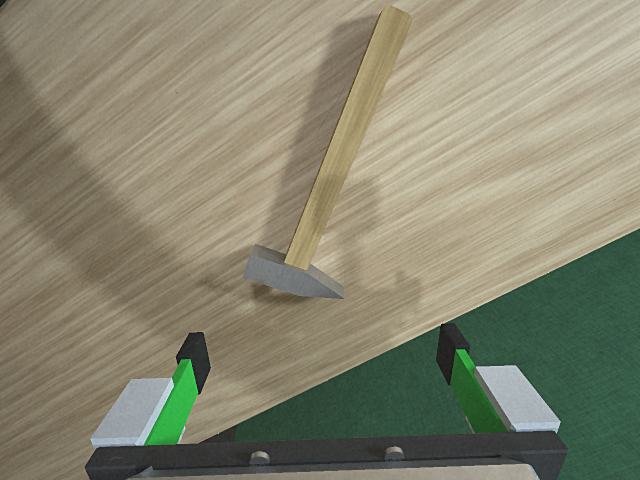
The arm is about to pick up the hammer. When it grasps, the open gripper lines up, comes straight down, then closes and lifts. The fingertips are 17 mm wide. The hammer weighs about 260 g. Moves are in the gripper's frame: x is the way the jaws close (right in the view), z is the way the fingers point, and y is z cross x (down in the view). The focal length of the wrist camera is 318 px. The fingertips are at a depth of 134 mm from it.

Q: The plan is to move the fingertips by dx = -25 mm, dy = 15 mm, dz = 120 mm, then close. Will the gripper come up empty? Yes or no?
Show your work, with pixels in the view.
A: Open fingertips: (226, 261) and (349, 256)
Their height above the table: 13 mm
Way in: clear.
The fingers overlap it by 8 mm from their tips.
Width at the pads: 55 mm
Once gripped, the pads press on it about 15° from head-on.
Weight: about 260 g
Center of mass: (294, 259), 12 mm horizontally from the middle of where it's gripped
The pads can hold that.
Answer: No

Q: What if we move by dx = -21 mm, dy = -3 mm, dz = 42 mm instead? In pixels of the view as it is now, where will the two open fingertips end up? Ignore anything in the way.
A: (192, 293) and (371, 286)

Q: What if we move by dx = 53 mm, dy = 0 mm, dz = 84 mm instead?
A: (326, 260) and (471, 255)

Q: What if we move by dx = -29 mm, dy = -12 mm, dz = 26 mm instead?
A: (160, 295) and (361, 288)

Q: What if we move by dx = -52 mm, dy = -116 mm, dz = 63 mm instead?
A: (98, 63) and (305, 56)
